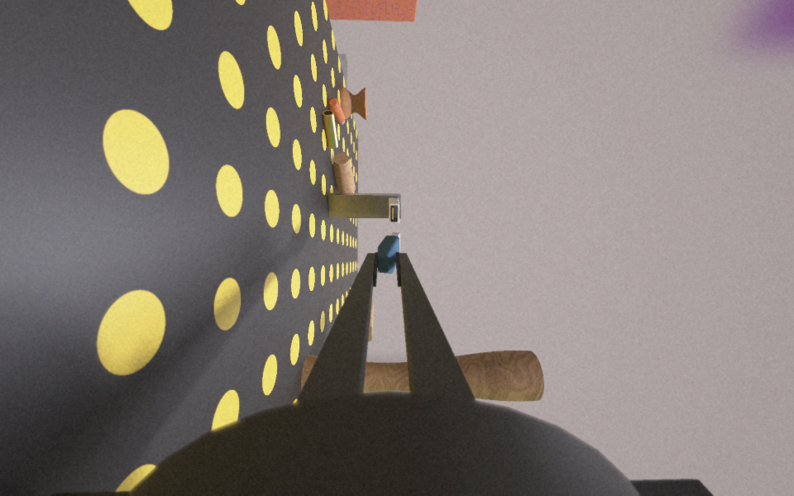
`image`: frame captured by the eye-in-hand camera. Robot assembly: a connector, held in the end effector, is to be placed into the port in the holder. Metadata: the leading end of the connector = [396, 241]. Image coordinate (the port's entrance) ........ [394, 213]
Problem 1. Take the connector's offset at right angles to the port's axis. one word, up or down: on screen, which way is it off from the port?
down
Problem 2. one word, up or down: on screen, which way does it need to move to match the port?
up
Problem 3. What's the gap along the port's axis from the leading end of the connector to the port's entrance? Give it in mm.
Hard to tell from nearly end-on: about 57 to 83 mm. A side view would settle it.
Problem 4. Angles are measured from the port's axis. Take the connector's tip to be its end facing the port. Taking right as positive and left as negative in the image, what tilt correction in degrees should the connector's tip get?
-12°
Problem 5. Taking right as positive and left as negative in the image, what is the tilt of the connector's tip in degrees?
12°
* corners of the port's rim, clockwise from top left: [390, 205], [397, 205], [397, 221], [390, 221]
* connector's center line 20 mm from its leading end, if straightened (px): [397, 252]
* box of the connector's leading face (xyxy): [392, 231, 400, 251]
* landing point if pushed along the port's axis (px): [394, 217]
